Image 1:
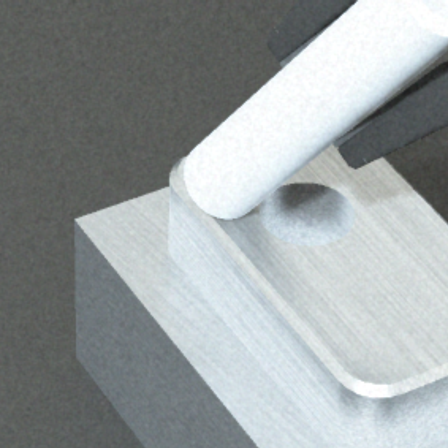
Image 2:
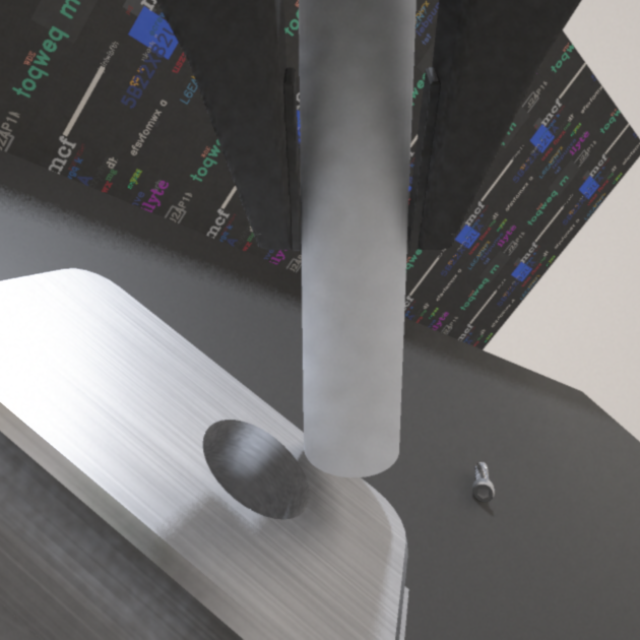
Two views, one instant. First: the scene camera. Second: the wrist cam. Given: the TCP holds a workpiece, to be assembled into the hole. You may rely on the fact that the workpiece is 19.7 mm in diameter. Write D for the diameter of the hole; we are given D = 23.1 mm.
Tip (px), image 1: (221, 180)
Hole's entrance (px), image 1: (307, 213)
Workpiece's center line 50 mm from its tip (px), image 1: (321, 95)
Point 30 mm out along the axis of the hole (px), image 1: (315, 114)
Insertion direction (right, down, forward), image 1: [-0.05, 0.69, 0.72]
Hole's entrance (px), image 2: (257, 465)
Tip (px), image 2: (351, 446)
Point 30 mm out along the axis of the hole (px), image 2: (351, 340)
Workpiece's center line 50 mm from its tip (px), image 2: (354, 208)
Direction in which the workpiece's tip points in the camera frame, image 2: [0.00, 0.97, 0.25]
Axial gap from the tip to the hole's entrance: 0.66 cm
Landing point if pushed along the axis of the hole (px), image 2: (333, 469)
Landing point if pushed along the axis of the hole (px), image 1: (220, 201)
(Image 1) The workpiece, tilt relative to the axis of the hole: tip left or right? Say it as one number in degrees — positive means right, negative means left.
-25
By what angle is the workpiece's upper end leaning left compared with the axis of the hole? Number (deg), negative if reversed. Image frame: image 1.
-25
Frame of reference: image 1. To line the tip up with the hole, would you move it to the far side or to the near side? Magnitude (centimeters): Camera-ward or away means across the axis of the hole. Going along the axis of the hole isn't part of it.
Near side, 0.24 cm
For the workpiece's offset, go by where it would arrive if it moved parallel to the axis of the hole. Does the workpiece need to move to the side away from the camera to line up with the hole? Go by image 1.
No
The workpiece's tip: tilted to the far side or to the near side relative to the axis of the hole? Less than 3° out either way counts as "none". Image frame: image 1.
Far side
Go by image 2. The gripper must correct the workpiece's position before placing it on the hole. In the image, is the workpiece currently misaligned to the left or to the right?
To the right
